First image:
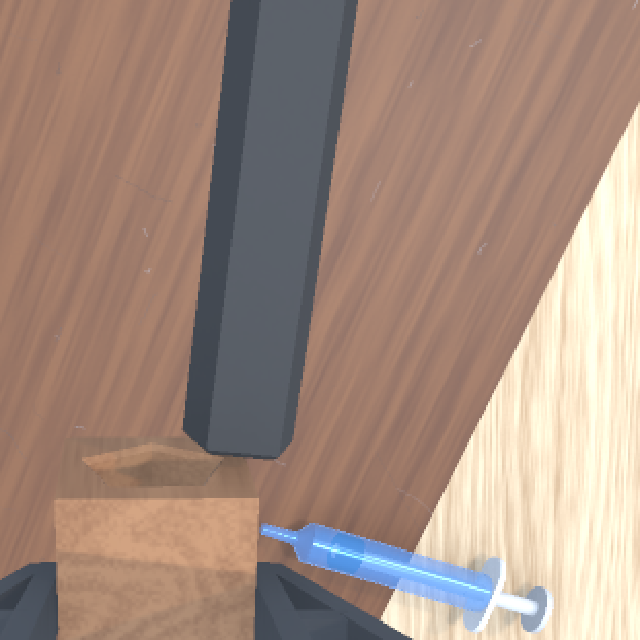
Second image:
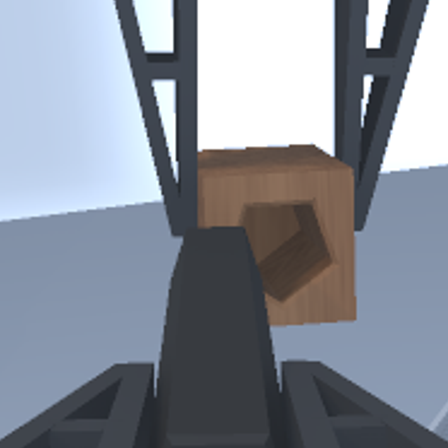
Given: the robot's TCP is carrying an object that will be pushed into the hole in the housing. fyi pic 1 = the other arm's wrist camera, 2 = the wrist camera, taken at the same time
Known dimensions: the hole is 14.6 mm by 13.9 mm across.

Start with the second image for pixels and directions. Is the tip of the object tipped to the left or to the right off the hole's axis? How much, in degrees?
Right, 6°
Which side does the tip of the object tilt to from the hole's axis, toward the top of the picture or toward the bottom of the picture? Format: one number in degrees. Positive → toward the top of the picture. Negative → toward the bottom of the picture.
1
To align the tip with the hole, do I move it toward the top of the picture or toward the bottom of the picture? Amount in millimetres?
Up, 1 mm
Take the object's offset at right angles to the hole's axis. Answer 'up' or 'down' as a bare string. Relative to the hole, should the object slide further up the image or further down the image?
up
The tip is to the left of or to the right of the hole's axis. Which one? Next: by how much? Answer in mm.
Left, 9 mm
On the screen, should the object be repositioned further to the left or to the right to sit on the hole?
It should be repositioned further to the right.
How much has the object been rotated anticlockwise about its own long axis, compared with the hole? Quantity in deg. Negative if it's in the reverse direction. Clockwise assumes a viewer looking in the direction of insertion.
-2
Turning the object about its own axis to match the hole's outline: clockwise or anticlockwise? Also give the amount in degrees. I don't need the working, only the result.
Anticlockwise, 2°
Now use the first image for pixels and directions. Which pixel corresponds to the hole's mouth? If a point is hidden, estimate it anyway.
(154, 465)
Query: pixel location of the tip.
(238, 445)
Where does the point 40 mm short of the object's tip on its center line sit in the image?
(289, 53)
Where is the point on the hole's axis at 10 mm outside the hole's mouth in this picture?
(154, 376)
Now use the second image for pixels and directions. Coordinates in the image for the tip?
(216, 264)
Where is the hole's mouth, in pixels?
(281, 250)
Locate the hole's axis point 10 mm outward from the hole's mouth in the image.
(292, 265)
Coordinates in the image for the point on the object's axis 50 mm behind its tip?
(217, 380)
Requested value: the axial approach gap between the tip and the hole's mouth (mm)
2 mm
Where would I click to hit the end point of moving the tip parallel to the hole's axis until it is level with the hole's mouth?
(214, 261)
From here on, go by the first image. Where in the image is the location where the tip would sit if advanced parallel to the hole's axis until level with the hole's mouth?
(237, 462)
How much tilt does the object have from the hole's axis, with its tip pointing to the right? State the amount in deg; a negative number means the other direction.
-6
